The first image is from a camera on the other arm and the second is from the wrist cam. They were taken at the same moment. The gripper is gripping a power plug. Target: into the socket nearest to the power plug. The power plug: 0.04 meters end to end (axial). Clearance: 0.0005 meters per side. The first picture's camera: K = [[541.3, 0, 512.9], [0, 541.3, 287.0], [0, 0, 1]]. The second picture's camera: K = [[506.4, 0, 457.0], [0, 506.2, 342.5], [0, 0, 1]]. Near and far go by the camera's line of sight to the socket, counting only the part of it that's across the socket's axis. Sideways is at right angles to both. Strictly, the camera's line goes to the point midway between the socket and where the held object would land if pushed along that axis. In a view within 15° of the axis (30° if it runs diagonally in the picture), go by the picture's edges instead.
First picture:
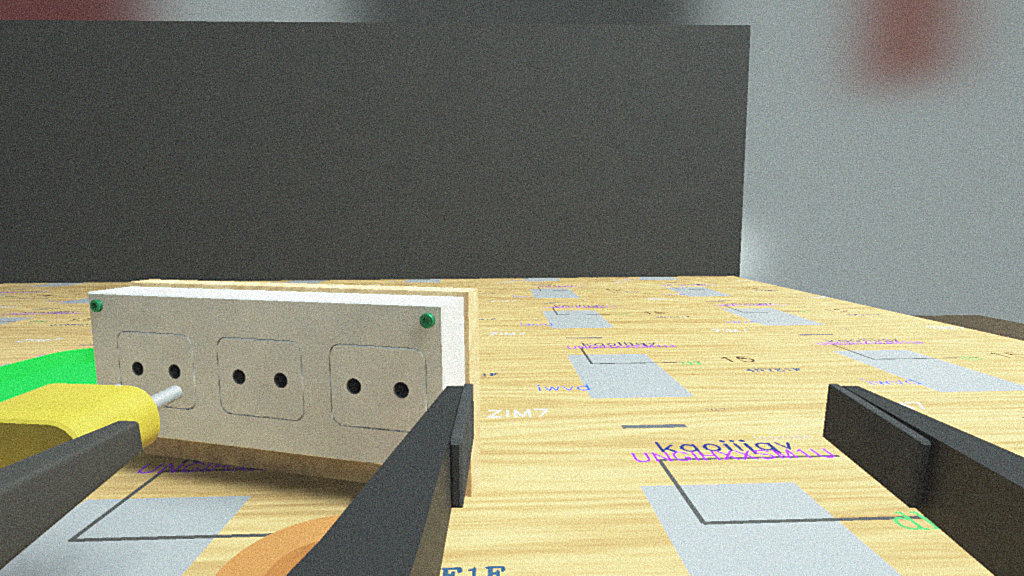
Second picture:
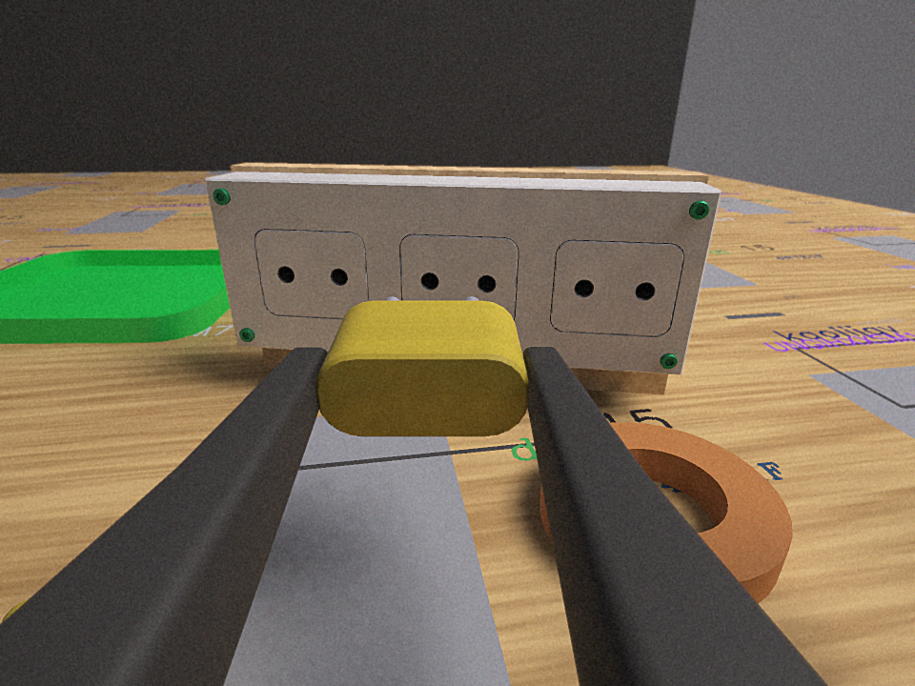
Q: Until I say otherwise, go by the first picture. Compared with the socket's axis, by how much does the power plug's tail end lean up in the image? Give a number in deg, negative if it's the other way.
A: -6
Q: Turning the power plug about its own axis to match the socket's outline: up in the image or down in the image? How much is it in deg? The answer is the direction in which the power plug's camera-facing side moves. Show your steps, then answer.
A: Across its tip, its midline runs from [147, 384] to [149, 397]
Matched to the socket, that would run from [147, 384] to [149, 397]
So it's rolled about 0°
=> 0°
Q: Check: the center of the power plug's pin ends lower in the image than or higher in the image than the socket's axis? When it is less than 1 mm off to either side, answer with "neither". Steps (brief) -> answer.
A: Tip at [148, 390], socket at [259, 378]
Gap along the axis ≈ 46.0 mm
Pushed straight in, it lands at [257, 354]
Its miss has a component of 23.1 px up in the image
Scale that way ≈ 2.6 px/mm
Offset = 23.1 / 2.6 = 8.9 mm
=> higher
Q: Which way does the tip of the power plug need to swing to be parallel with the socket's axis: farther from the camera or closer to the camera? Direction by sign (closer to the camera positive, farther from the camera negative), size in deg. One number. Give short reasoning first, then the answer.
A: If it were straight, the power plug would be seen about 52° from end-on
It's seen about 46° from end-on
Its tail end leans 52 - 46 = 6° closer to the camera, so its tip points farther from the camera
=> 6
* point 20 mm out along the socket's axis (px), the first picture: [218, 394]
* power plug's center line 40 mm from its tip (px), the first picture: [12, 455]
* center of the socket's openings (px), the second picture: [458, 282]
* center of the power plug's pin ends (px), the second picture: [431, 304]
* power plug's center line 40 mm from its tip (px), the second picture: [422, 399]
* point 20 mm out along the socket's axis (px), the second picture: [449, 303]
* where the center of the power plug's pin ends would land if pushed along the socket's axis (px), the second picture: [457, 254]
